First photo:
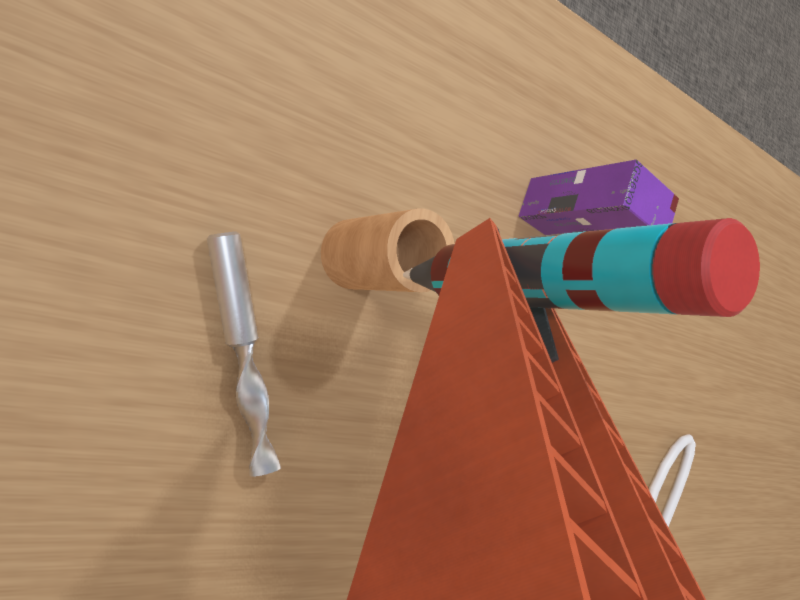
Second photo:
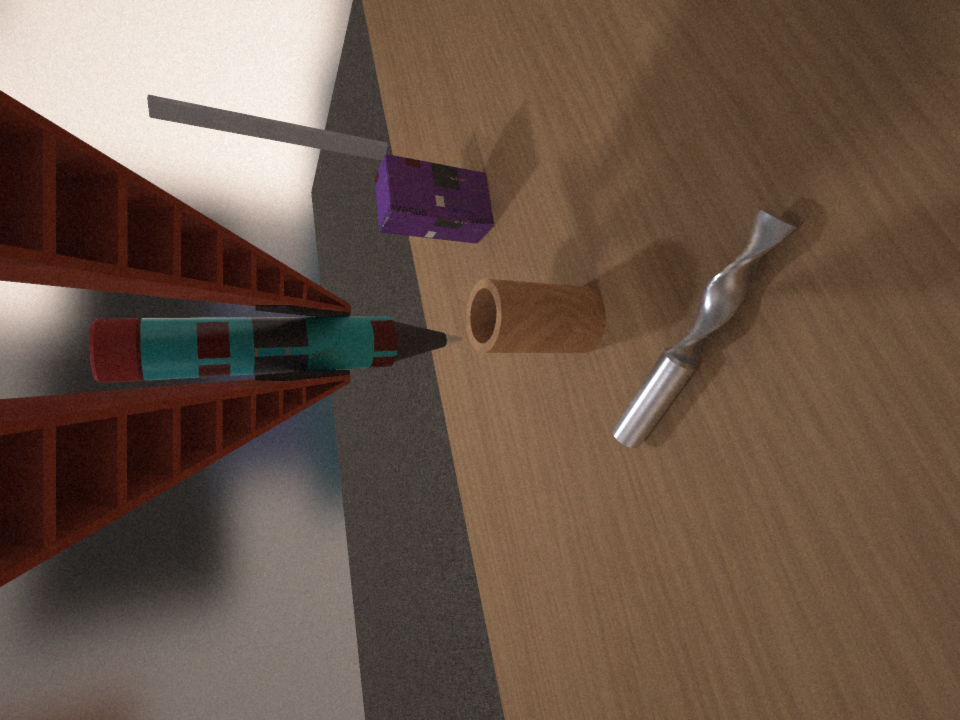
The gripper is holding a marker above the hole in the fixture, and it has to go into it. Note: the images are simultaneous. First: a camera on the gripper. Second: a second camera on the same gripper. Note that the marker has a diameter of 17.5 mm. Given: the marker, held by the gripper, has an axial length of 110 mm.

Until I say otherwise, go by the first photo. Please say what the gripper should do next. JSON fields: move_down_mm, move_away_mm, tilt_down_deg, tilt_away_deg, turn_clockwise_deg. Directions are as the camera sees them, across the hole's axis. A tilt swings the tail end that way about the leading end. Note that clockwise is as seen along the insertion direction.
{"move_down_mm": -8.5, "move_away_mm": 22.6, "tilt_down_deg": 1, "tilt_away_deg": 3, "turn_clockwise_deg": 0}
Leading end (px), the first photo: (405, 274)
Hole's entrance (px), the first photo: (422, 250)
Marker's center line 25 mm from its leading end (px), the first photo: (449, 273)
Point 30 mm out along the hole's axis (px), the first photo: (474, 247)
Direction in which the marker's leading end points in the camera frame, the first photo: [-0.52, -0.02, 0.85]
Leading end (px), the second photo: (460, 339)
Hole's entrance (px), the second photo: (482, 315)
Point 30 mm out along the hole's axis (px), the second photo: (417, 313)
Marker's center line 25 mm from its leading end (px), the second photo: (397, 341)
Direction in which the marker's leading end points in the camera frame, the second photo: [0.88, -0.04, 0.48]
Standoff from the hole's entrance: 21 mm
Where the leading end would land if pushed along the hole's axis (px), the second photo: (508, 340)
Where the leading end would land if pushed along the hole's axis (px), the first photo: (372, 274)
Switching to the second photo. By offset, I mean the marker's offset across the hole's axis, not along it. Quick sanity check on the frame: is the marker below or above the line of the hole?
Below
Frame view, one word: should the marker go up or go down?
up
